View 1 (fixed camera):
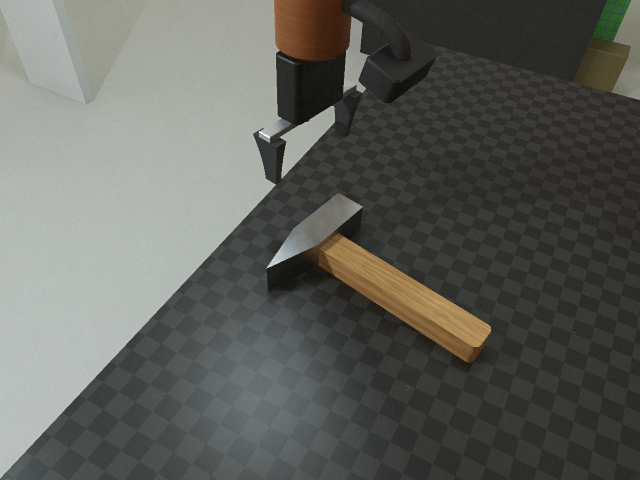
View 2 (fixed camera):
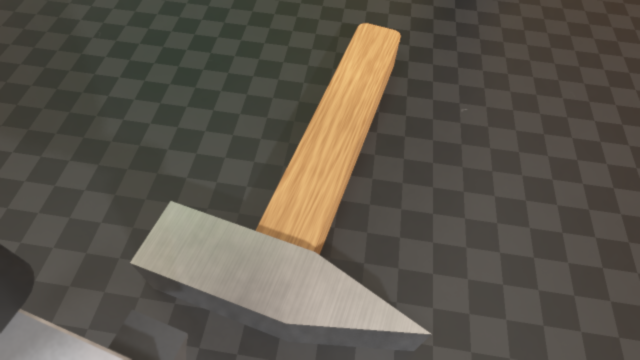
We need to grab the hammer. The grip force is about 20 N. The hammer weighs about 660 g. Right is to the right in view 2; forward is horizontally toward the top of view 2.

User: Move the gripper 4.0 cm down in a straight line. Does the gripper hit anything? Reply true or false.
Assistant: false
